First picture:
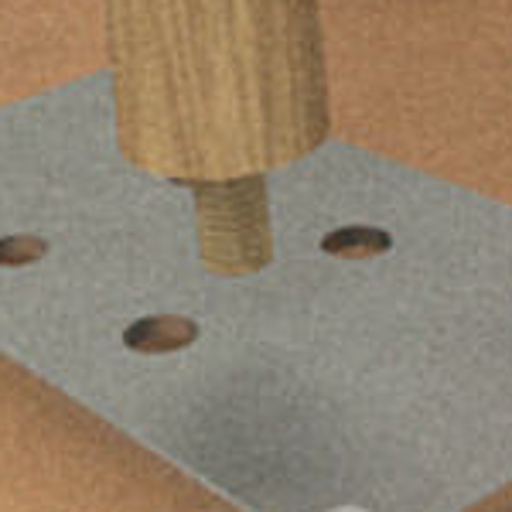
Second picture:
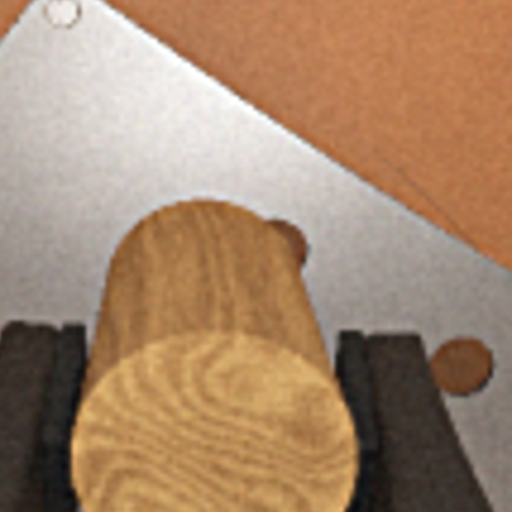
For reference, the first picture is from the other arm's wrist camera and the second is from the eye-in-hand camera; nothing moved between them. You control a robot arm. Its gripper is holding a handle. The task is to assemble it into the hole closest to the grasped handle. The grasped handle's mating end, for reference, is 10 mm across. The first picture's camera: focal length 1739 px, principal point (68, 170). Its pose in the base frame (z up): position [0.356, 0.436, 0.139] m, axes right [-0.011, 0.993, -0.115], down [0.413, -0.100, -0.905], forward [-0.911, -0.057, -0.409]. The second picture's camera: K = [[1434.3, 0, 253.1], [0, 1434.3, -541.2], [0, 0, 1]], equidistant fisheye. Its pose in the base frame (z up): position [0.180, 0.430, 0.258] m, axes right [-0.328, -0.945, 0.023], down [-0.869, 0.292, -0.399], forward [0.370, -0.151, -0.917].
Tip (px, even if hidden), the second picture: (202, 272)
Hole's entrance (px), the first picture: (160, 333)

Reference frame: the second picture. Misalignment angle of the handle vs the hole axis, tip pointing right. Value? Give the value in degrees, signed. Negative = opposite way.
-1
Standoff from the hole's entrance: 11.3 mm

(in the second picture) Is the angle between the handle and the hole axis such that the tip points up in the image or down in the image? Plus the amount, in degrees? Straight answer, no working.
0°
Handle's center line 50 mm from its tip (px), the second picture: (206, 333)
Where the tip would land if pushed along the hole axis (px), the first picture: (243, 332)
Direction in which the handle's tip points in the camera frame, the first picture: [0.13, 0.91, 0.40]
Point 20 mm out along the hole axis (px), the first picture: (146, 204)

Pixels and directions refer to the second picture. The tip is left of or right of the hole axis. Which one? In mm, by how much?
Left, 11.3 mm

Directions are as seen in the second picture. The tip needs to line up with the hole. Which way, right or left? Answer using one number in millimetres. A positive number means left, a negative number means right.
-11.3
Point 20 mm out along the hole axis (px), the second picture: (279, 268)

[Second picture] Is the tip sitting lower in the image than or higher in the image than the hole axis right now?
Lower

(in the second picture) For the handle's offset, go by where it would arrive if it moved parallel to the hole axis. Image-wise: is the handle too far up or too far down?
Too far down
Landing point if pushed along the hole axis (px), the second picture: (203, 261)
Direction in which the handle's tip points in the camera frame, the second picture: [-0.04, 0.40, 0.92]
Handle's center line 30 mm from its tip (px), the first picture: (215, 52)
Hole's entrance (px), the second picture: (274, 250)
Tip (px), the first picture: (237, 260)
